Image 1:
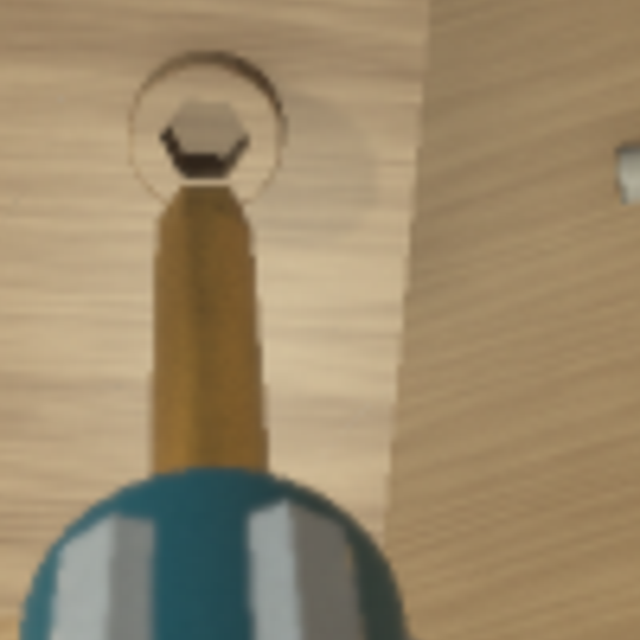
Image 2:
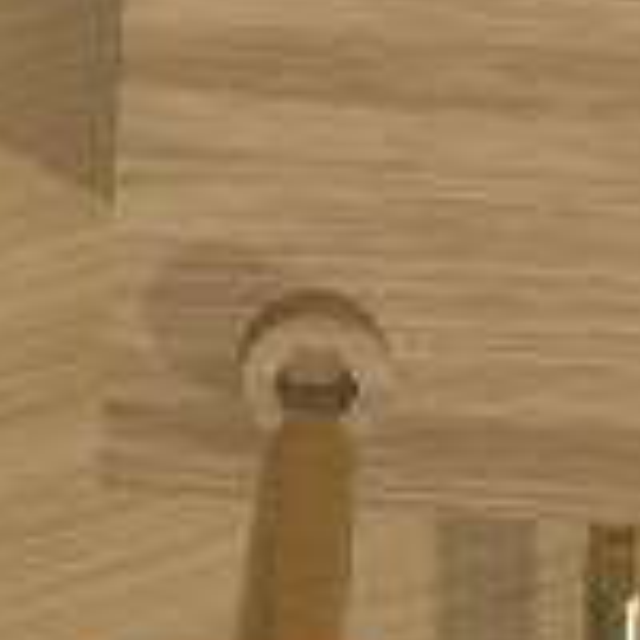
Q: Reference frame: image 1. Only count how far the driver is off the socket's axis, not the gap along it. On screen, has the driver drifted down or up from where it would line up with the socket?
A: Down

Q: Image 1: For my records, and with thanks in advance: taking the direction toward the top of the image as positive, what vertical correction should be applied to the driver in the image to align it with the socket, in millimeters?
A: +2.8 mm

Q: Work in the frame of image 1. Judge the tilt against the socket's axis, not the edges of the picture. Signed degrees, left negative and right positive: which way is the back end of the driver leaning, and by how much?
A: +2°

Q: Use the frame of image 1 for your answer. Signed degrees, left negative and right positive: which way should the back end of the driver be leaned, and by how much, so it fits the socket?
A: -2°

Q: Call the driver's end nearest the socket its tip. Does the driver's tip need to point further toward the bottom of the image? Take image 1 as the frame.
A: Yes
